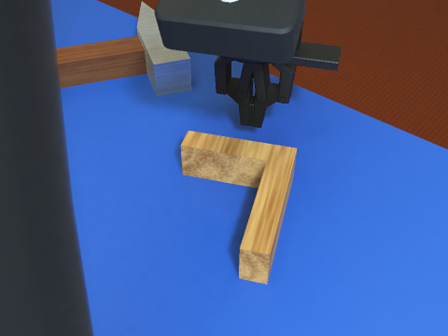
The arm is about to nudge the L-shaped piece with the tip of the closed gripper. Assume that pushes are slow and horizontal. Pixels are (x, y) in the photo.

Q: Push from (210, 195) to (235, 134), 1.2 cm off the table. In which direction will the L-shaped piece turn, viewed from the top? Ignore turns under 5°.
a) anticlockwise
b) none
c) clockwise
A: c
